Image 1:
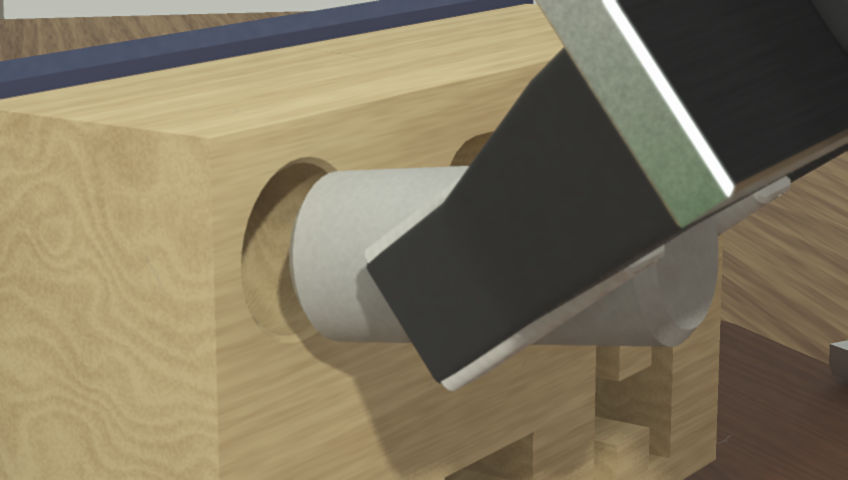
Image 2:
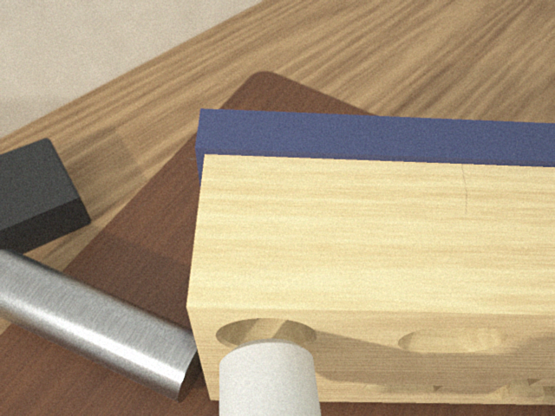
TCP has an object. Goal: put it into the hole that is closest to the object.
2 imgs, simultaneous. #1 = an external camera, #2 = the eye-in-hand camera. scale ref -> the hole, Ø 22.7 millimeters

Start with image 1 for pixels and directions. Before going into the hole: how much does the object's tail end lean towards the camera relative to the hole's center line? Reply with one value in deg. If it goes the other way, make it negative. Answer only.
-2
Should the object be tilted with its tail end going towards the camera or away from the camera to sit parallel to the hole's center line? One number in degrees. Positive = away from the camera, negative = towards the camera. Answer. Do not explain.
-2
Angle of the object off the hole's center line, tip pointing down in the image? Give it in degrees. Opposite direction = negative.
9
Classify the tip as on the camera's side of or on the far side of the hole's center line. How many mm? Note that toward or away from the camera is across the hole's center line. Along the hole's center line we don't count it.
0.1 mm to the far side
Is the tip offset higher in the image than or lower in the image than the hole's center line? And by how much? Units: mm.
0.2 mm lower
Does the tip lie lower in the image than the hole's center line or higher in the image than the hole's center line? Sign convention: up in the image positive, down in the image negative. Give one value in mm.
-0.2
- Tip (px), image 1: (329,256)
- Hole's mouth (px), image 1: (301,250)
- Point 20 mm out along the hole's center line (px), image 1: (428,271)
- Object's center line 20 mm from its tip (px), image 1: (463,255)
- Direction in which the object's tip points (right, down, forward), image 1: [-0.85, 0.01, 0.52]
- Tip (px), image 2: (266,356)
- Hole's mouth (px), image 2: (266,337)
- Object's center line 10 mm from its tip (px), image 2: (269,399)
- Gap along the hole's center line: 4.6 mm
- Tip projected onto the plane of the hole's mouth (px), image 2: (266,337)
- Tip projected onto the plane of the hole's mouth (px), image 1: (301,251)
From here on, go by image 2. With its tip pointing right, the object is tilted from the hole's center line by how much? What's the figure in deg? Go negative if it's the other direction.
-4
